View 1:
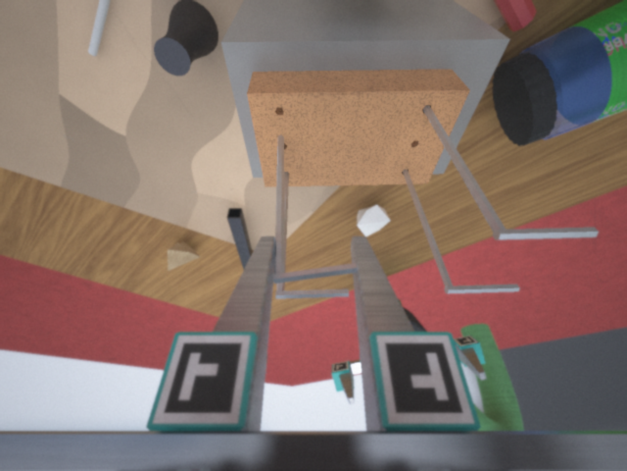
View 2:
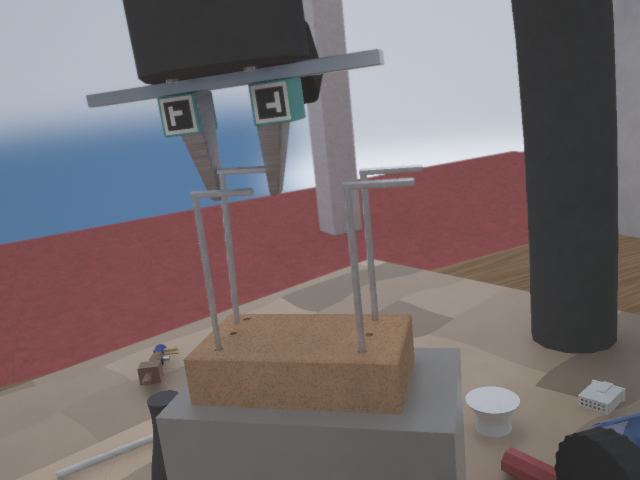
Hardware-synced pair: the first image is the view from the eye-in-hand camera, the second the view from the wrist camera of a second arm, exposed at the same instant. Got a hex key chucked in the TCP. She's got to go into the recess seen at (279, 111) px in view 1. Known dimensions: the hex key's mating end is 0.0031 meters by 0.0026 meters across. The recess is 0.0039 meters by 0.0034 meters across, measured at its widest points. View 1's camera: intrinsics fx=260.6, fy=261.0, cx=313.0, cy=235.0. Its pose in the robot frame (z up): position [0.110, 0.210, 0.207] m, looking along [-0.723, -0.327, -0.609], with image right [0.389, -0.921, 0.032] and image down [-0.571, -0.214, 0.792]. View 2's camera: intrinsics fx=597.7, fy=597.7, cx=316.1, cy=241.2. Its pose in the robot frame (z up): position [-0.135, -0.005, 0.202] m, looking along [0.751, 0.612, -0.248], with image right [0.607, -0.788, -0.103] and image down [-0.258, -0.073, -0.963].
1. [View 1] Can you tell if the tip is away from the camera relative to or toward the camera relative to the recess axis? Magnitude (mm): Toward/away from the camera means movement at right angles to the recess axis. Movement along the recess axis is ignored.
Away, 10.6 mm

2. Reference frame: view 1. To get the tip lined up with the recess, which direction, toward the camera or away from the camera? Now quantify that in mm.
Toward, 10.6 mm

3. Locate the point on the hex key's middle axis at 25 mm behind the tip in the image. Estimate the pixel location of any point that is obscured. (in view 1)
[280, 172]

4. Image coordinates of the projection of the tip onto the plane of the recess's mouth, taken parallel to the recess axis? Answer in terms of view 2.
[237, 327]

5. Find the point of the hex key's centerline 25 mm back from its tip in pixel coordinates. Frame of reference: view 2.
[231, 273]

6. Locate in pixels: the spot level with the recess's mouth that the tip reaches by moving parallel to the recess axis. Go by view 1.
[281, 134]

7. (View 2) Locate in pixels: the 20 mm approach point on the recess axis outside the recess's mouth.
[241, 280]

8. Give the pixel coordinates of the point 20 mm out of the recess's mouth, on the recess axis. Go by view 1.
[277, 138]

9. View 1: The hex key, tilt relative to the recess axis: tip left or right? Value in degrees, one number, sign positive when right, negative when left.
-2

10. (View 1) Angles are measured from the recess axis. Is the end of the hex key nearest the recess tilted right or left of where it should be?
left

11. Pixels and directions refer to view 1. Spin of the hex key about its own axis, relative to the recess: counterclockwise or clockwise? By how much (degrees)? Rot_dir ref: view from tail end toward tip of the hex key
Unclear from this view: probably between 10° clockwise and 24° counterclockwise. I'd look again from closer, or from another side.

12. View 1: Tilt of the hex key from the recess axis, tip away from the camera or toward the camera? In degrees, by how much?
Away, 1°

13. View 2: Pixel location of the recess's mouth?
[246, 319]

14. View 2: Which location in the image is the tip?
[237, 323]

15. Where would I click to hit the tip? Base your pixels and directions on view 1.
[280, 137]
